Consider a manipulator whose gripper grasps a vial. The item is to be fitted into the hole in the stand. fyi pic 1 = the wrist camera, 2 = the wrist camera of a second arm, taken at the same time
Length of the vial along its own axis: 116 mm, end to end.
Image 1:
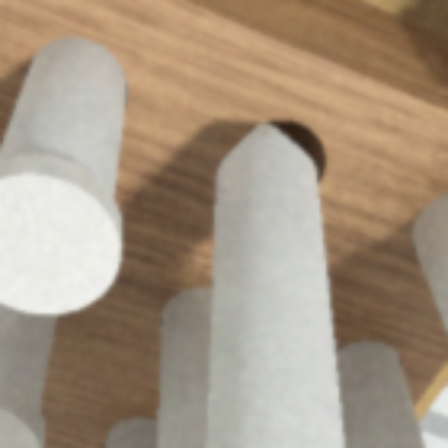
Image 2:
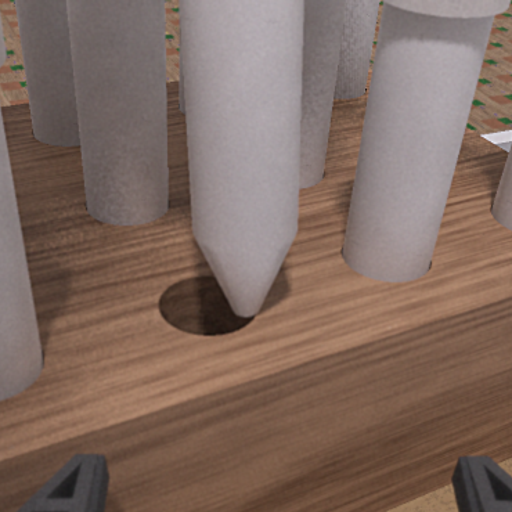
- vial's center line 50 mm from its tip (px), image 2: (242, 62)
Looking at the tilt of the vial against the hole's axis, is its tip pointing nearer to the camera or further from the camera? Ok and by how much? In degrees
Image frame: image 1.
nearer, 7 degrees
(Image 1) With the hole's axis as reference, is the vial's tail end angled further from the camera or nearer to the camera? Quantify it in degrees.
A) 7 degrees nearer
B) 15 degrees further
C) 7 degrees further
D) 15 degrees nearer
C
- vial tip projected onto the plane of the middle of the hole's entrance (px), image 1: (264, 132)
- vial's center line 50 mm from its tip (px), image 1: (269, 283)
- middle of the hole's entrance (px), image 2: (208, 304)
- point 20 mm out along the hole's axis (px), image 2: (210, 223)
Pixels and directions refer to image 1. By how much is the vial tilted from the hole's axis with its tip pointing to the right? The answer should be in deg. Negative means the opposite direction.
4
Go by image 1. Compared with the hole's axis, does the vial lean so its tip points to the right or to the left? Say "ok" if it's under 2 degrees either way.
right
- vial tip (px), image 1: (264, 133)
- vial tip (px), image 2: (246, 310)
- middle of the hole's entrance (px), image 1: (279, 164)
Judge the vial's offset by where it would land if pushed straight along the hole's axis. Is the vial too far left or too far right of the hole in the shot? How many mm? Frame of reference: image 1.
Left, 1.9 mm
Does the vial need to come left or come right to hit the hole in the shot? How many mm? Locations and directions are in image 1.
Right, 1.9 mm
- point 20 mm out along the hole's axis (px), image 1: (287, 208)
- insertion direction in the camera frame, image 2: [-0.04, 0.74, 0.67]
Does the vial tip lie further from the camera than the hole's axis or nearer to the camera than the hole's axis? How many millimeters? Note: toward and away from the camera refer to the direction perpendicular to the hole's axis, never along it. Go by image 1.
nearer, 8.2 mm
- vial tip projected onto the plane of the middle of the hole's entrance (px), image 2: (246, 312)
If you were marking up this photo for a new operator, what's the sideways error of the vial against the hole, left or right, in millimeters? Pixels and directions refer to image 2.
Right, 8.2 mm
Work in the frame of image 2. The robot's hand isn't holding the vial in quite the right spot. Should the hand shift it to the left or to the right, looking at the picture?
It should shift it to the left.
